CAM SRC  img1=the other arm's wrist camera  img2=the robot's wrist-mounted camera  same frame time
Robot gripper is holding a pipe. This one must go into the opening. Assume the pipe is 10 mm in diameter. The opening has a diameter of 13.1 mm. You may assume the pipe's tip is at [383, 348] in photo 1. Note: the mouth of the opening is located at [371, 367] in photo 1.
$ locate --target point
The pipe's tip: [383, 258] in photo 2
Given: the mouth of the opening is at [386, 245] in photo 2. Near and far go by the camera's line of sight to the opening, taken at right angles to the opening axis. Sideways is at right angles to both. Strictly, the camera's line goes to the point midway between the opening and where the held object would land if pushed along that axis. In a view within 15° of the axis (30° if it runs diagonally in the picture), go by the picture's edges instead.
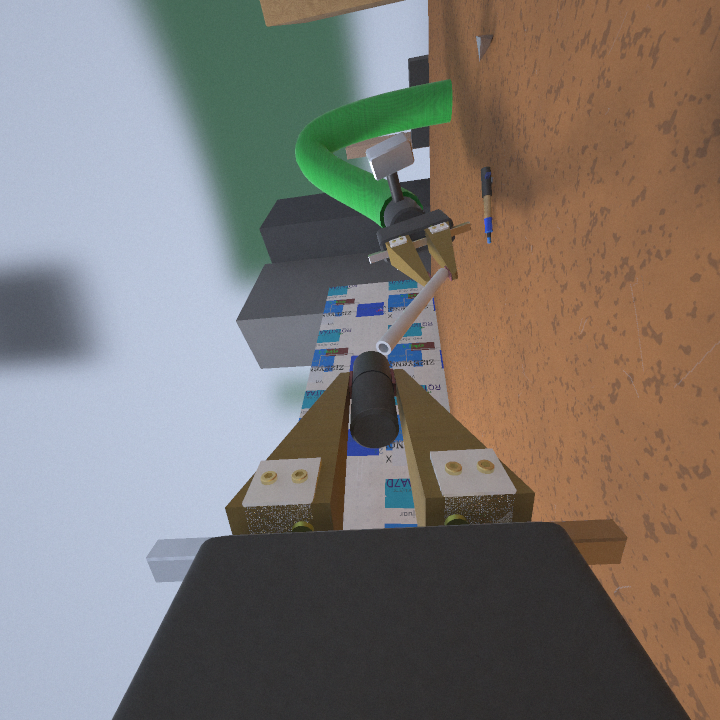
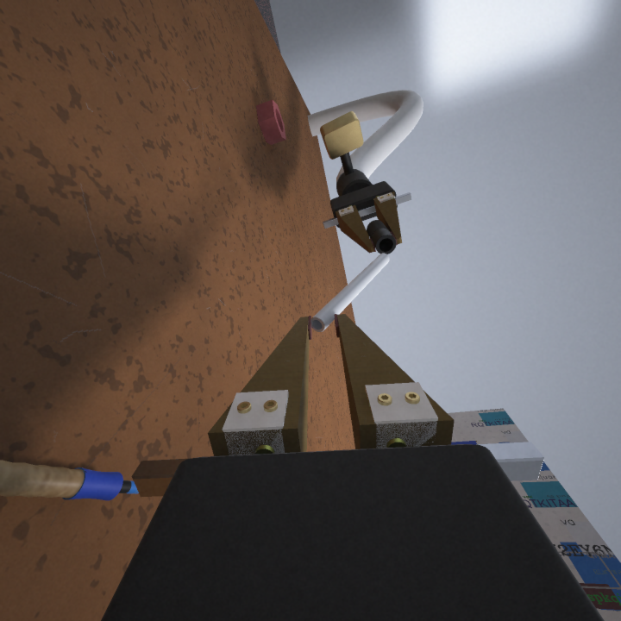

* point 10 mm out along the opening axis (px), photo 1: [370, 358]
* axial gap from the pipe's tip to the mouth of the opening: 25.4 mm
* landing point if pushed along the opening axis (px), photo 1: [386, 367]
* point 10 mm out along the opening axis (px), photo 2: [388, 248]
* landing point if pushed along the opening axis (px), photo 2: [378, 248]
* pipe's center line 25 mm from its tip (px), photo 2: [373, 268]

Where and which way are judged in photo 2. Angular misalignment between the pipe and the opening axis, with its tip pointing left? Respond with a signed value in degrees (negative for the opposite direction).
-25

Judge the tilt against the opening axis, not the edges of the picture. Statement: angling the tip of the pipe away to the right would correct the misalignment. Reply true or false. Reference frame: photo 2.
false
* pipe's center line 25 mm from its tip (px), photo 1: [399, 327]
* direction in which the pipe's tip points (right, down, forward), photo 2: [0.51, -0.45, 0.73]
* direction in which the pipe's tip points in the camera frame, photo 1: [-0.47, 0.55, -0.68]
